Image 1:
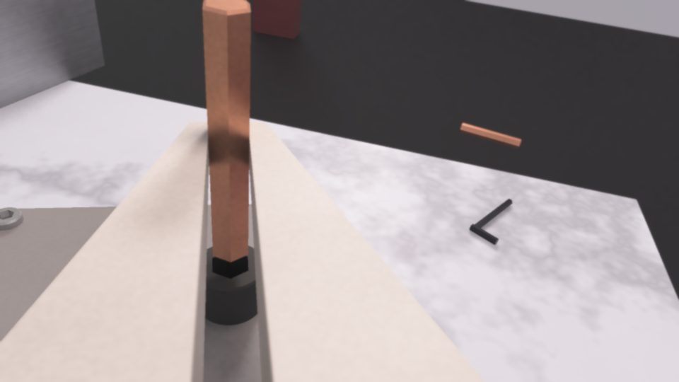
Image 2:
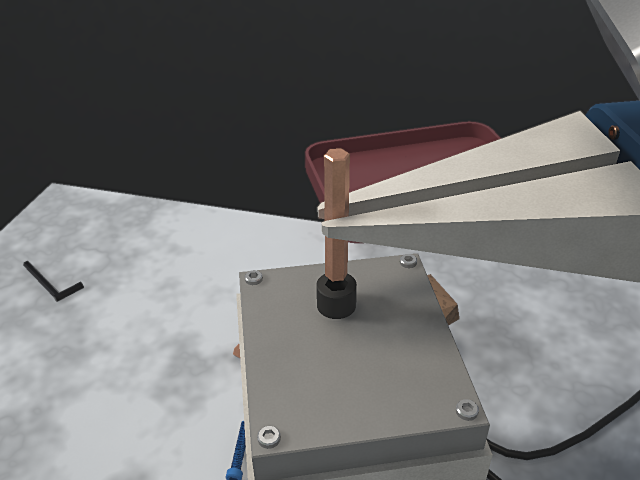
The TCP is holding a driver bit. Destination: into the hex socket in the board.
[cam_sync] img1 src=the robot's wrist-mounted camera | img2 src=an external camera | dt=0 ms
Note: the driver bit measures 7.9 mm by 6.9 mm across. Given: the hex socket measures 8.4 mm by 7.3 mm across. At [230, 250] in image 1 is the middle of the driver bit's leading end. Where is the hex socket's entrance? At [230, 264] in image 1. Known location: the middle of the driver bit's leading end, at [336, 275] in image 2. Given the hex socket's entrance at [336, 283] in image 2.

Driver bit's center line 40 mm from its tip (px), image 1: [227, 61]
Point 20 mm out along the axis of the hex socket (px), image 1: [229, 185]
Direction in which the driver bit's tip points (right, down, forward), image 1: [-0.11, 0.81, 0.58]
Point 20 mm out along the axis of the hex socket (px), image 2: [336, 239]
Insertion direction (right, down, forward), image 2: [0.00, 0.78, 0.62]
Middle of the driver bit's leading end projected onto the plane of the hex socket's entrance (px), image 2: [336, 283]
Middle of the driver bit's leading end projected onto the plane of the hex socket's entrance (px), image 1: [230, 264]

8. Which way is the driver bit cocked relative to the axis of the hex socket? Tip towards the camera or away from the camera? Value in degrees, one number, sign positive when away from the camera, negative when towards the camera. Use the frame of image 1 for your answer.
0.1

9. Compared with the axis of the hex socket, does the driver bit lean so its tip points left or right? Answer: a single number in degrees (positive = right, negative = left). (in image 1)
0.0
